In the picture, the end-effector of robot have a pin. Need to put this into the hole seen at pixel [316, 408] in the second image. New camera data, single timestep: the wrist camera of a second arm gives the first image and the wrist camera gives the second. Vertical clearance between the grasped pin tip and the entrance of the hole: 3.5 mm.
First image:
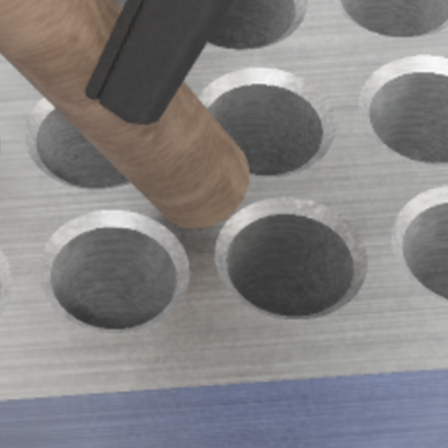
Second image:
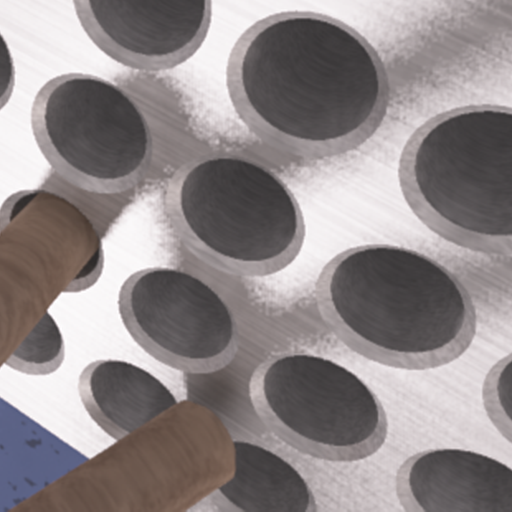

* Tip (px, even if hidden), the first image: [205, 185]
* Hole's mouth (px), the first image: [263, 121]
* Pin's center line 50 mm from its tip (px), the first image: [64, 31]
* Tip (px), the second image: [213, 433]
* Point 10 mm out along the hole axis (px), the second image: [296, 456]
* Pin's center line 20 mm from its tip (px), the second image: [112, 501]
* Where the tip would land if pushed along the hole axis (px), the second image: [221, 418]
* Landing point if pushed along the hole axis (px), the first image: [203, 201]
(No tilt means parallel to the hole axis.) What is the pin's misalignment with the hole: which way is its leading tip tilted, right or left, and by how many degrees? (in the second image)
Right, 25 degrees
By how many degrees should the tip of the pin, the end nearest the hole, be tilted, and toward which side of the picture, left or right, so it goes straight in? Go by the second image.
25° to the left
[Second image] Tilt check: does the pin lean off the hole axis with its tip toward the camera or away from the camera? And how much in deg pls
Toward, 11 degrees
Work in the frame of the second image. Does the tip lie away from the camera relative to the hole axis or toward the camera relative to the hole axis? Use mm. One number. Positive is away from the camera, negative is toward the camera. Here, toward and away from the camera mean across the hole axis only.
12.0
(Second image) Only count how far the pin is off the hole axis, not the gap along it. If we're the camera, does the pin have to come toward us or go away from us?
toward us
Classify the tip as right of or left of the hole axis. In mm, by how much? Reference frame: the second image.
Left, 11.7 mm
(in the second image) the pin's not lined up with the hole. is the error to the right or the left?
to the left
